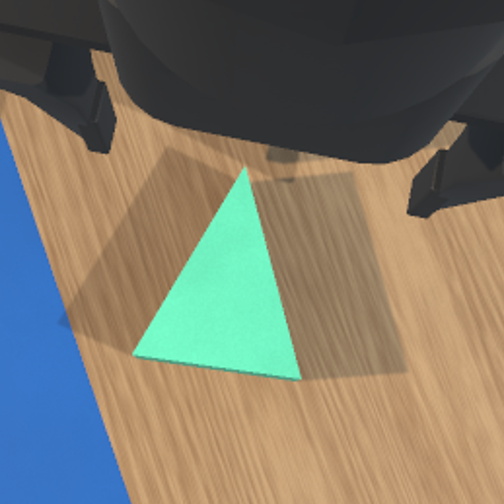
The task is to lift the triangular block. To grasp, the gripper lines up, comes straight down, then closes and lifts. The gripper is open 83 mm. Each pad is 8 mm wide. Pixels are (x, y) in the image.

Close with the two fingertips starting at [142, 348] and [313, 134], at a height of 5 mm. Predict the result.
A finger hits the triangular block on the way in.
